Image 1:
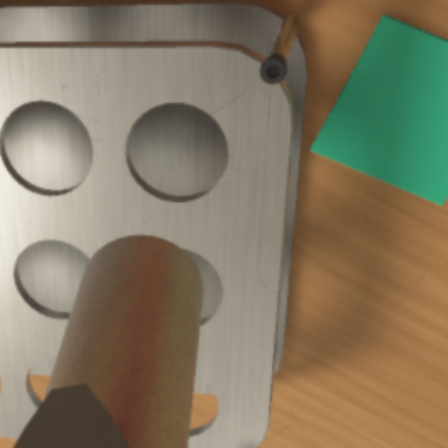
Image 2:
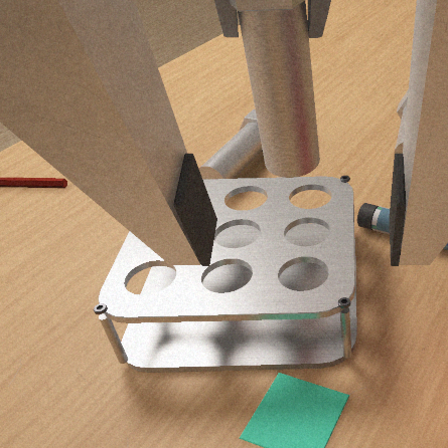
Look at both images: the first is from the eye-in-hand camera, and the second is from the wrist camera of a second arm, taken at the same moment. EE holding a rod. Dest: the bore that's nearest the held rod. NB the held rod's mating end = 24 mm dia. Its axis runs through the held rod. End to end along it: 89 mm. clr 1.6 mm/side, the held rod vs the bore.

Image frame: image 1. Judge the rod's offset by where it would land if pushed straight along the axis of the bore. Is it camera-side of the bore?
Yes.
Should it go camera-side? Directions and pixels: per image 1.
No.
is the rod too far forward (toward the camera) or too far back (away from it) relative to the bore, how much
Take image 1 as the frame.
too far forward, 4.7 mm
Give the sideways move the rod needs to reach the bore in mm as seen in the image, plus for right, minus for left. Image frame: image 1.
-6.1 mm
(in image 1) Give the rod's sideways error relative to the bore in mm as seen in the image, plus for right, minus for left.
+6.1 mm
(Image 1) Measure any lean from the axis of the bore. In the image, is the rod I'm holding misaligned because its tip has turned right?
No
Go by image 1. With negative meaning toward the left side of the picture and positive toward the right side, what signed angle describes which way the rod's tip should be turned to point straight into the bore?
+6°
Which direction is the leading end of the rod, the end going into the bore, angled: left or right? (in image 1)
left
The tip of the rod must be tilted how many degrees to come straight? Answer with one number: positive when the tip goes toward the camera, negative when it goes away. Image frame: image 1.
+2°
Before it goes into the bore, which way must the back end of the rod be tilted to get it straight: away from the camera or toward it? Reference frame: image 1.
The back end must be tilted 2° away from the camera.
